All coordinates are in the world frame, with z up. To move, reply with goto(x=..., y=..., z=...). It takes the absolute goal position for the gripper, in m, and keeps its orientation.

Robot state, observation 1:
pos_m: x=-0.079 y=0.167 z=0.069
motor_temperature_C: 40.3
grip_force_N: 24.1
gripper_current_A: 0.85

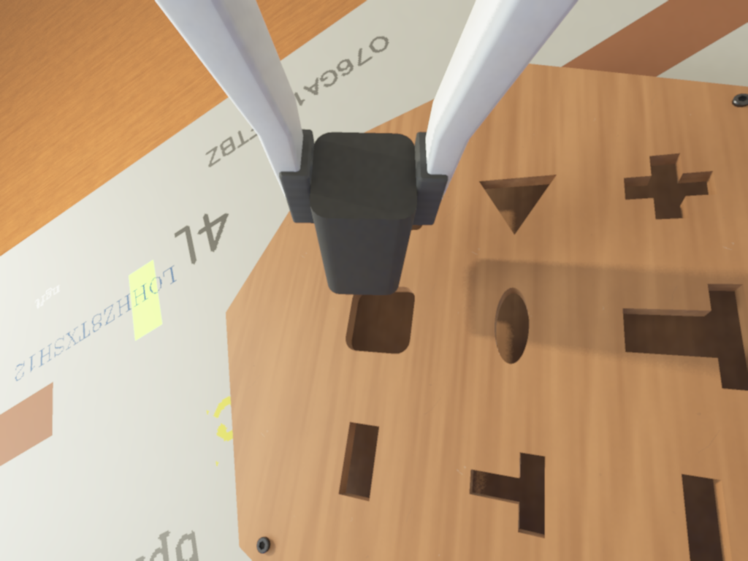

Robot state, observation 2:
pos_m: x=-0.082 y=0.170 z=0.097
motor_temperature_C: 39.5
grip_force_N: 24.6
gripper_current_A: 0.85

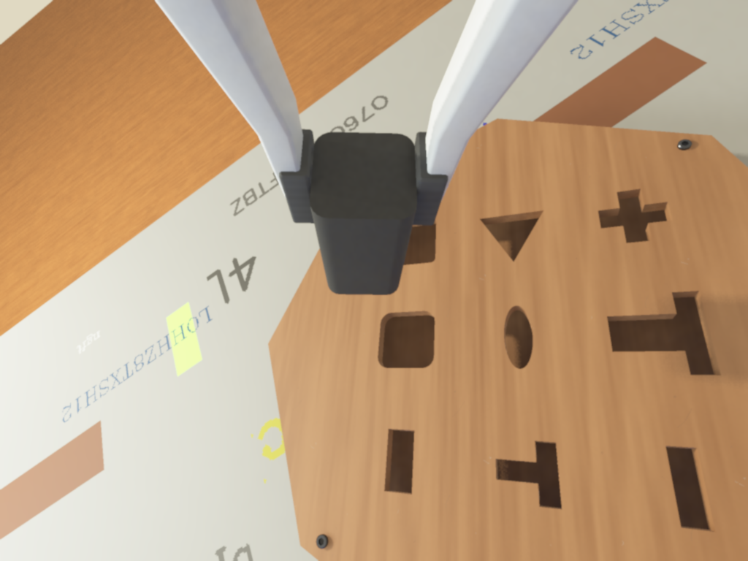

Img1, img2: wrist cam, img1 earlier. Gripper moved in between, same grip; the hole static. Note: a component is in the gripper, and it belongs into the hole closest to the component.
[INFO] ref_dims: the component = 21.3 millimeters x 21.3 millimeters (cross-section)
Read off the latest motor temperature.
39.5 C
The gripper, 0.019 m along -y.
goto(x=-0.082, y=0.151, z=0.097)
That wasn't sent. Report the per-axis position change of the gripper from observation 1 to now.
x=-0.003 y=0.003 z=0.028
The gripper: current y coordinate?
0.170
